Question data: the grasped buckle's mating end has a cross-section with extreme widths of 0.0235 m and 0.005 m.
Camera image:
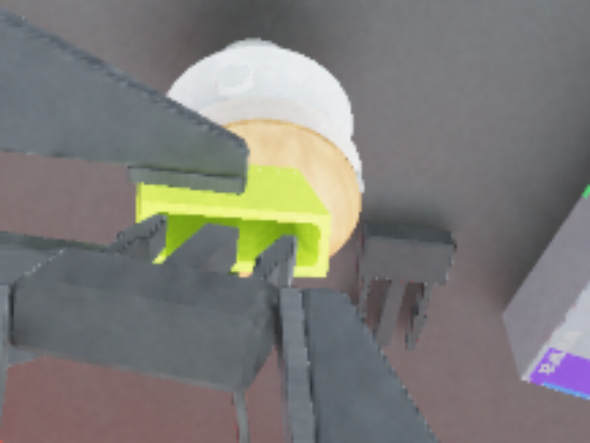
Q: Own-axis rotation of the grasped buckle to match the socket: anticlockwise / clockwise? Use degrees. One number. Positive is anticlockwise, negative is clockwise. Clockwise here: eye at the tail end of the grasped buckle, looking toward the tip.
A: 1
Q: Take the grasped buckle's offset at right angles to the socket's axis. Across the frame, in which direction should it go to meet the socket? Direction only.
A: right
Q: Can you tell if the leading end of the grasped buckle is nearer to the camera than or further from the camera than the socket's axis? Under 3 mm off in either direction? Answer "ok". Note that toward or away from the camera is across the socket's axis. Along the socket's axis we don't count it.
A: ok
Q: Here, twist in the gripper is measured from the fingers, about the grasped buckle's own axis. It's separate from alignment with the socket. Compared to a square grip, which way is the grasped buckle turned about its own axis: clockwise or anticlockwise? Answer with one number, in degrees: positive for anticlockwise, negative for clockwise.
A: -5
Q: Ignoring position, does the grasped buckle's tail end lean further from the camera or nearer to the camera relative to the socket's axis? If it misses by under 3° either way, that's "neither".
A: Nearer
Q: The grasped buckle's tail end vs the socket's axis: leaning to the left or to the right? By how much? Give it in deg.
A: 16° left
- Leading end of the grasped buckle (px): (222, 242)
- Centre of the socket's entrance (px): (234, 239)
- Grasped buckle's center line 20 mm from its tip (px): (185, 277)
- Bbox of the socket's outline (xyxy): [146, 211, 321, 267]
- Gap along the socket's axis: 4 mm
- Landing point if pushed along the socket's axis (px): (220, 234)
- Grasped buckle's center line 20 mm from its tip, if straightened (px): (234, 284)
